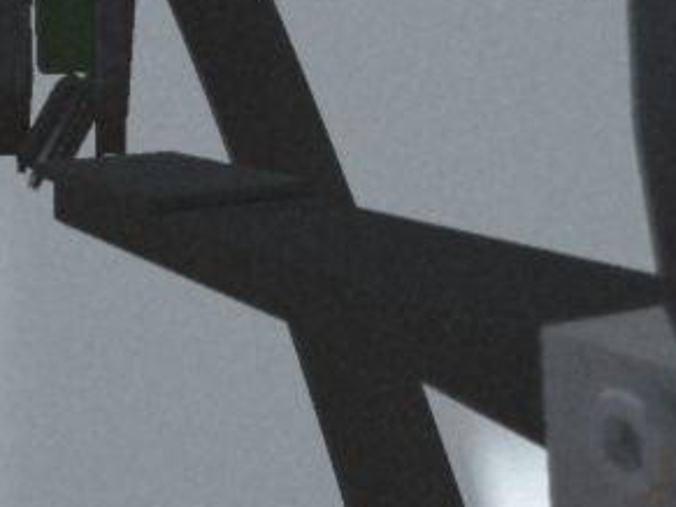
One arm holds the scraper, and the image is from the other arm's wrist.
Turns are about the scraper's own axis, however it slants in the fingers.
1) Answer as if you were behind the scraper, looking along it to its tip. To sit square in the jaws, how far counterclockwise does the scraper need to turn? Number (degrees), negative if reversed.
-29

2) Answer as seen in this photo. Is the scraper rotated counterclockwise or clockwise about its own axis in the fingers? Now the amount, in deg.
clockwise, 29 degrees

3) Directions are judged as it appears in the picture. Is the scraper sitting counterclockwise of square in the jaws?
no
